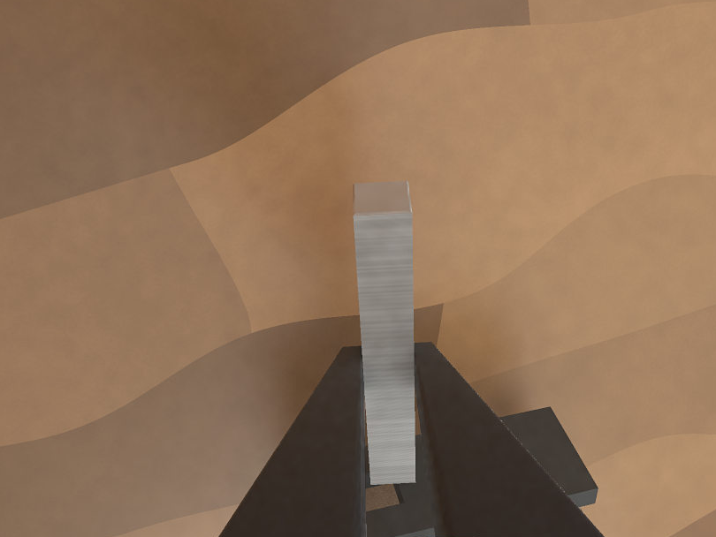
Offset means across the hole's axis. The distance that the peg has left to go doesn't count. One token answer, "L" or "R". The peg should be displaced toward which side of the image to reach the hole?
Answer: L
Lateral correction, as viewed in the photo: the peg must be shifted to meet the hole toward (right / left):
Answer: Left
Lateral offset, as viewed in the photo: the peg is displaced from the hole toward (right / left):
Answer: Right
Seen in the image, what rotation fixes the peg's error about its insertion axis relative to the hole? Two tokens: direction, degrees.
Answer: anticlockwise 12
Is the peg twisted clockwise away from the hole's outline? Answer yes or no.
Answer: Yes
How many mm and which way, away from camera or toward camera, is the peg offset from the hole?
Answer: 1 mm away from the camera.
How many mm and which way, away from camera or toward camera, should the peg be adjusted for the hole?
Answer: 1 mm toward the camera.
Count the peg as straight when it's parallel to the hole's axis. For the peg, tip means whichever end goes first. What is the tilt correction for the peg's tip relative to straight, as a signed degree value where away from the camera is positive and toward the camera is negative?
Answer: -2°
